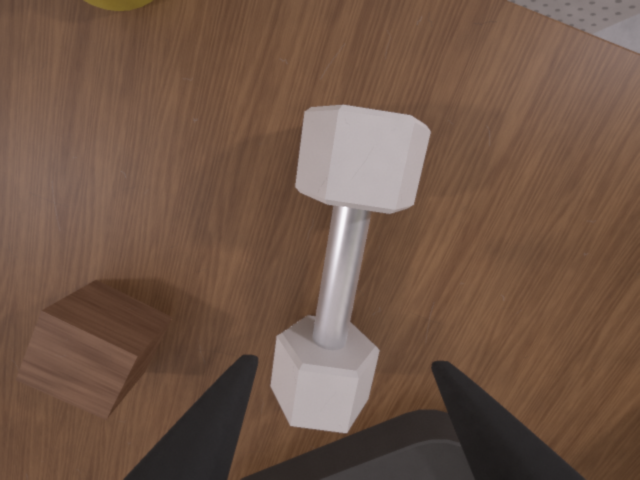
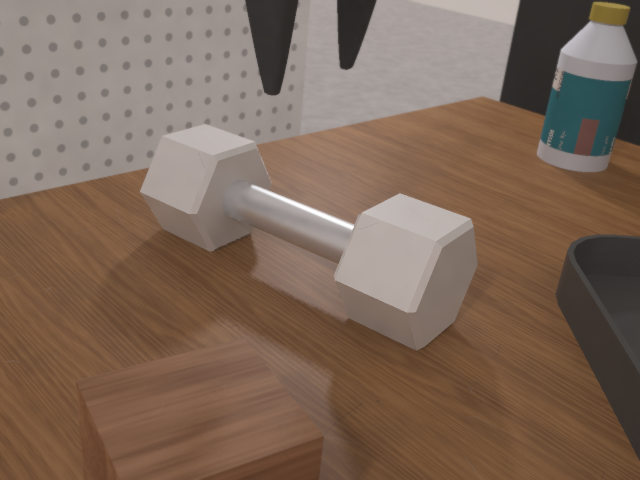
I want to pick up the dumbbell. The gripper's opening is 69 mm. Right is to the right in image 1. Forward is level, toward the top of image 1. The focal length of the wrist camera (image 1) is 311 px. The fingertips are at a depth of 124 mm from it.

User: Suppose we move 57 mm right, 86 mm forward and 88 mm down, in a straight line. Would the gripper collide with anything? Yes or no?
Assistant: Yes

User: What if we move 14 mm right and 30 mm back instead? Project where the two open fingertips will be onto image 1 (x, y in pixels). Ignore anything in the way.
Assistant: [294, 420] and [457, 425]

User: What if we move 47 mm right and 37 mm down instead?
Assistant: [365, 314] and [500, 318]
